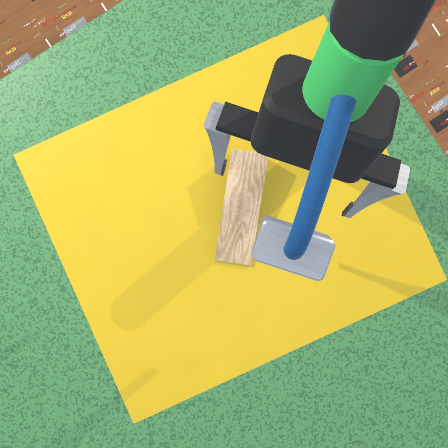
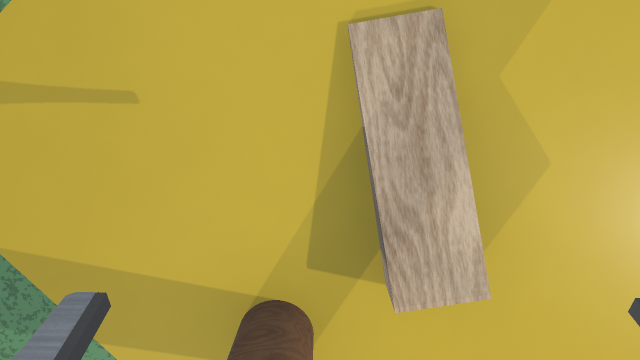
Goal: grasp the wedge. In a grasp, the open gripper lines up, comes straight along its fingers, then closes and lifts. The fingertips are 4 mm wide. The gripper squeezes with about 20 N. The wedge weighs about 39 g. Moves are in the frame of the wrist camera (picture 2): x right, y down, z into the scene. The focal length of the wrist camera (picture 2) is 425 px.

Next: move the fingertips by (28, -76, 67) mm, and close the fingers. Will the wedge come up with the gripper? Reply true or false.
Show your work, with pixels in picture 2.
Open fingertips: (278, 39) and (573, 42)
Their height above the table: 21 mm
Way in: clear.
Between the pads: nothing. They close 16 mm short of it.
Answer: false
